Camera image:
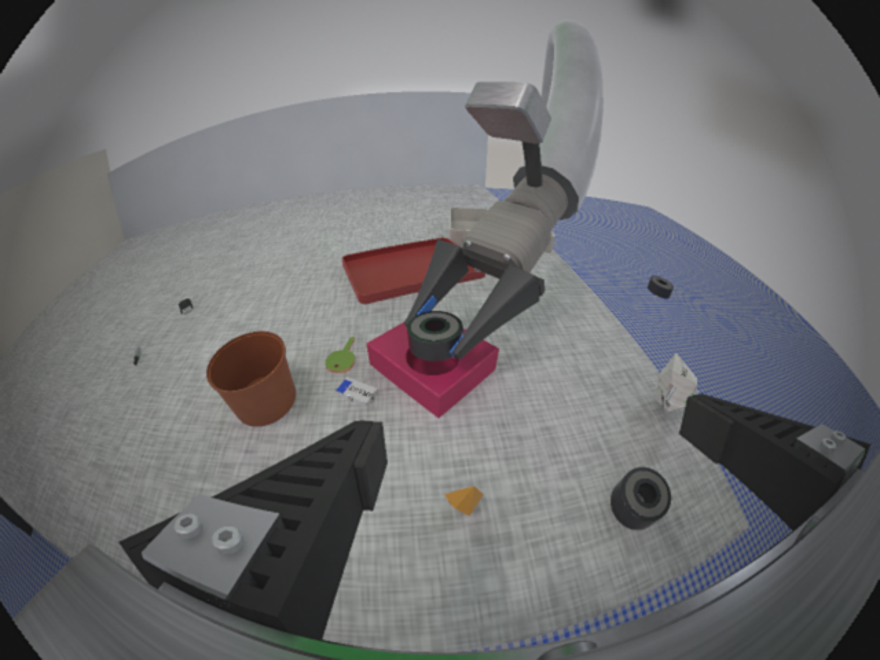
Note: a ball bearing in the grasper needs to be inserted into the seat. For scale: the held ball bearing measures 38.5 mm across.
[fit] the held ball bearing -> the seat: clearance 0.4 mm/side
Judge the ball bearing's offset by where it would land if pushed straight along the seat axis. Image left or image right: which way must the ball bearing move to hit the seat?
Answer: Image left
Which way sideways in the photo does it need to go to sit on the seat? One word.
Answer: left
